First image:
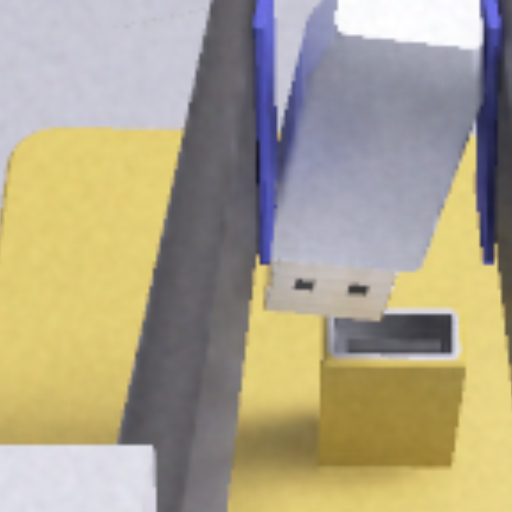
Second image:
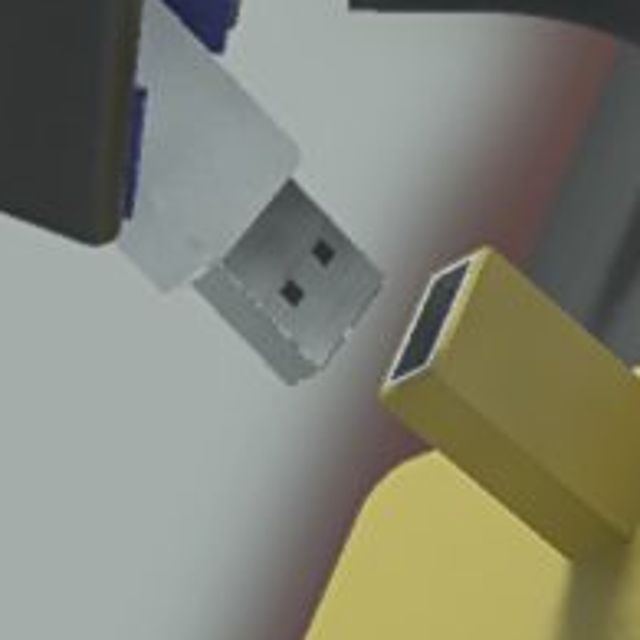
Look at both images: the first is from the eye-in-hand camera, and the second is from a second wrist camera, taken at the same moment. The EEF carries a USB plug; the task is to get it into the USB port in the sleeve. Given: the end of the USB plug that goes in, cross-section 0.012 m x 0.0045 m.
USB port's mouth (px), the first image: (394, 333)
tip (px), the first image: (322, 297)
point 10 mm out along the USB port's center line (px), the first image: (398, 283)
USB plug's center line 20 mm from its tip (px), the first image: (356, 186)
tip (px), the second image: (339, 332)
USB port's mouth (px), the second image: (431, 320)
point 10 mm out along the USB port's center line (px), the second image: (344, 245)
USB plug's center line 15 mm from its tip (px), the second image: (212, 199)
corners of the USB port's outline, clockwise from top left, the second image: (435, 279), (472, 259), (427, 364), (389, 382)
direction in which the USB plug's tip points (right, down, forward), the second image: [0.70, 0.71, 0.10]
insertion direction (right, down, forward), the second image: [0.76, 0.62, 0.18]
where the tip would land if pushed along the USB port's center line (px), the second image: (402, 386)
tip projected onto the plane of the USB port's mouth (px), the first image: (321, 332)
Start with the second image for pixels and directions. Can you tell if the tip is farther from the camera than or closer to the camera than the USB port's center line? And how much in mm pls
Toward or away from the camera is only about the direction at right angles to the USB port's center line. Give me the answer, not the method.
4.9 mm closer
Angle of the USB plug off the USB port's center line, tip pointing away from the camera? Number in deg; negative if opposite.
-5
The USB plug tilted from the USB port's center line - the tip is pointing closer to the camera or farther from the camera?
closer
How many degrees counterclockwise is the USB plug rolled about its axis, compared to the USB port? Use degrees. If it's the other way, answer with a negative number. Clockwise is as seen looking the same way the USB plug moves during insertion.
-1
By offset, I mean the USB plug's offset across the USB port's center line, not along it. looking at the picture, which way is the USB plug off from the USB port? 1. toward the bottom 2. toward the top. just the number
1
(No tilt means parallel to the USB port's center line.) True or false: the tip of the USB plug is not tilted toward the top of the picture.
True
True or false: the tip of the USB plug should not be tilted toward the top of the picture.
False
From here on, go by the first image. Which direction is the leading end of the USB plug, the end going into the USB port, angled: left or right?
left
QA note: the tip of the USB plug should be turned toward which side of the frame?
Right
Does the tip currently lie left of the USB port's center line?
yes
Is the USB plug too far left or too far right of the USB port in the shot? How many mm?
Left, 7.5 mm
